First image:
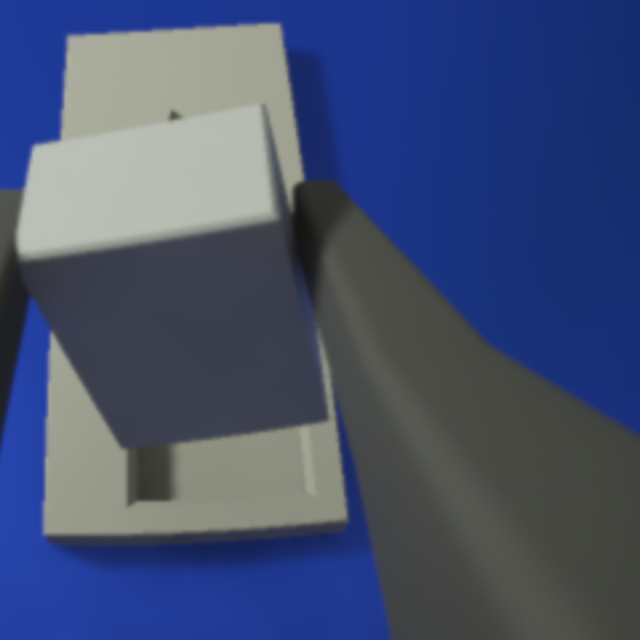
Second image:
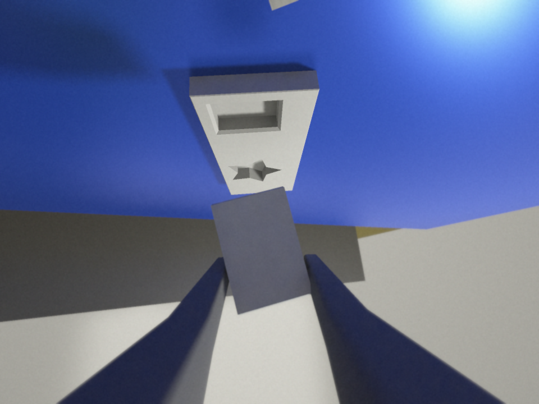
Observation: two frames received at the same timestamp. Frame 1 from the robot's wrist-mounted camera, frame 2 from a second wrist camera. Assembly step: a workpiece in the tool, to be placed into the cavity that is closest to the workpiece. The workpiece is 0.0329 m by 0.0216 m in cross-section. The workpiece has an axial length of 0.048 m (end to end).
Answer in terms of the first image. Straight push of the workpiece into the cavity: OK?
Not yet. Swing the workpiece's back end 10.4° to the right and 12.6° toward the viewer, pivoting on its leading end. Move the workpiece 1.4 mm to the left and 4.4 mm away from the viewer. Then slide it straight in.
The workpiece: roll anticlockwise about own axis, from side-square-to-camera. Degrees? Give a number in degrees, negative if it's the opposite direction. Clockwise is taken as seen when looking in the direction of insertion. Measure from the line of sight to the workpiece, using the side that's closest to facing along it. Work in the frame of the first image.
-15.4
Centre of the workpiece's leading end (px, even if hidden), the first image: (222, 383)
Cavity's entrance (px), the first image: (218, 443)
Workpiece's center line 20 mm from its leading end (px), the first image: (194, 311)
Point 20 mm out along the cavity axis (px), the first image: (216, 412)
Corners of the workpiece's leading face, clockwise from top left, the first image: (130, 348), (312, 319), (325, 420), (126, 447)
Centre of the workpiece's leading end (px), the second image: (248, 197)
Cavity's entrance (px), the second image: (246, 118)
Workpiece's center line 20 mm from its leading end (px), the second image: (259, 238)
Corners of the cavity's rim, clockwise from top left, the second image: (209, 106), (279, 102), (277, 129), (218, 133)
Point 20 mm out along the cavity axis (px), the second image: (248, 151)
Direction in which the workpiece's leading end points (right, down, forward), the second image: [-0.26, -0.96, 0.07]
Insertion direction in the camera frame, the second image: [-0.08, -0.95, 0.30]
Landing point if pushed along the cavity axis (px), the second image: (243, 113)
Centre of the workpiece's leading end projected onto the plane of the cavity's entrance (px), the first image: (225, 462)
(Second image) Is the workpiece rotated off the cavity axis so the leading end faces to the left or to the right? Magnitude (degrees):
10.9° left
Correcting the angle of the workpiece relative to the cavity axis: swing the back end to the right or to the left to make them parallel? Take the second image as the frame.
Left
